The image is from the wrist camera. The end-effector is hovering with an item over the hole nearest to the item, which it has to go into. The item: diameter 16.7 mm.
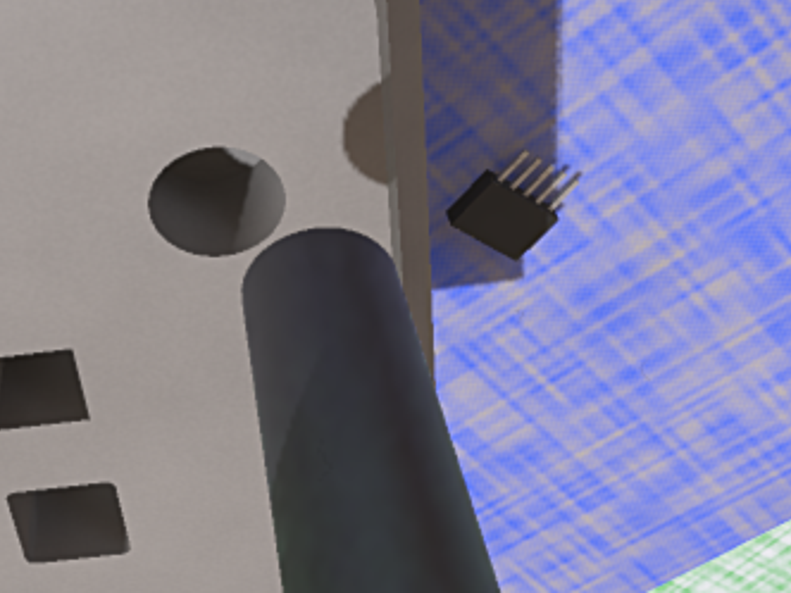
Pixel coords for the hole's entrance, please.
(216, 203)
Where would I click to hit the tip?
(319, 289)
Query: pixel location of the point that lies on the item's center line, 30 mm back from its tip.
(376, 537)
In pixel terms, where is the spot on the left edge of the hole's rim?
(148, 212)
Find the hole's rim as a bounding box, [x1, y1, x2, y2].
[148, 146, 285, 256]
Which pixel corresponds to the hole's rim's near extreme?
(207, 147)
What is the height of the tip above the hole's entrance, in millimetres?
24.0 mm
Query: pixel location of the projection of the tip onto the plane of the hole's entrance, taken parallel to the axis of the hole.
(292, 156)
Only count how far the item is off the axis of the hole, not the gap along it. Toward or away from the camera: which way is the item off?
Toward the camera
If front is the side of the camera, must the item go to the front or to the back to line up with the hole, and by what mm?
To the back, 5.6 mm.
